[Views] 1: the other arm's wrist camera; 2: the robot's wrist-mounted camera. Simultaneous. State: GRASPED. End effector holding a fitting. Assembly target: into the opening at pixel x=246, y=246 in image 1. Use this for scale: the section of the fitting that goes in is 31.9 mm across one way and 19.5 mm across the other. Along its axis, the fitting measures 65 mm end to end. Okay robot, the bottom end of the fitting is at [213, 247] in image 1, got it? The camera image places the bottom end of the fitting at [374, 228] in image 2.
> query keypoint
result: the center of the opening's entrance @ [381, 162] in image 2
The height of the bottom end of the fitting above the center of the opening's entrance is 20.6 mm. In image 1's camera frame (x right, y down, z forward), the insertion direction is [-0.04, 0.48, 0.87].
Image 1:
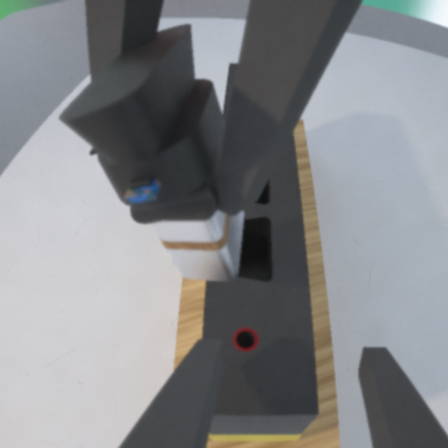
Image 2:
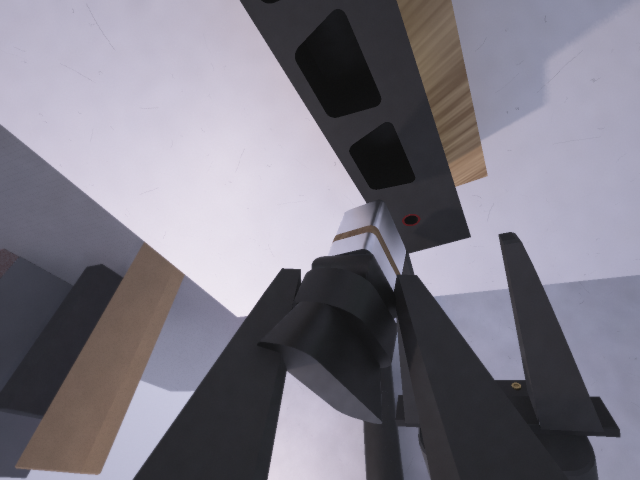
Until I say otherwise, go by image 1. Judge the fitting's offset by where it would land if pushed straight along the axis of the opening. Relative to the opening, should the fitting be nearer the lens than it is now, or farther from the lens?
Farther

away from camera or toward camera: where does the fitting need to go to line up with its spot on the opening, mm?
away from camera, 15 mm

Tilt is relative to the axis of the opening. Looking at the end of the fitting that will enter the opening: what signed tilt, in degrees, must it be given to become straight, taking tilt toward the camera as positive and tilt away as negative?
-8°

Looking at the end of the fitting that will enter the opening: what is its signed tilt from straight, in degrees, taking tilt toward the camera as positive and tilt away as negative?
8°

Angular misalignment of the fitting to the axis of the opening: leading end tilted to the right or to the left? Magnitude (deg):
13° right

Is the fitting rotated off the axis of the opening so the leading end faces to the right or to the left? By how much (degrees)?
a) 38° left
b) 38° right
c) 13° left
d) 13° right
d
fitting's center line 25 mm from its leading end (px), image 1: [188, 188]
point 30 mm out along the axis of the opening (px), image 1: [247, 193]
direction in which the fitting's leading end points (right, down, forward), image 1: [0.19, 0.57, 0.80]
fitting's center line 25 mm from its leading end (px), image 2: [360, 276]
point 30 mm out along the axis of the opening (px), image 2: [387, 213]
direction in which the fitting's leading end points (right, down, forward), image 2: [0.32, -0.73, 0.60]
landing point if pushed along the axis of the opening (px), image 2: [372, 196]
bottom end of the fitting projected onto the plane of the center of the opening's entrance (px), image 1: [217, 280]

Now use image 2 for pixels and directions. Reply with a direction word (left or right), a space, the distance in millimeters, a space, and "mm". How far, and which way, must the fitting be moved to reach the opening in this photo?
right 5 mm

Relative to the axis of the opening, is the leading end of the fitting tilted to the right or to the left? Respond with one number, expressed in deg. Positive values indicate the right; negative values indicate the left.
15
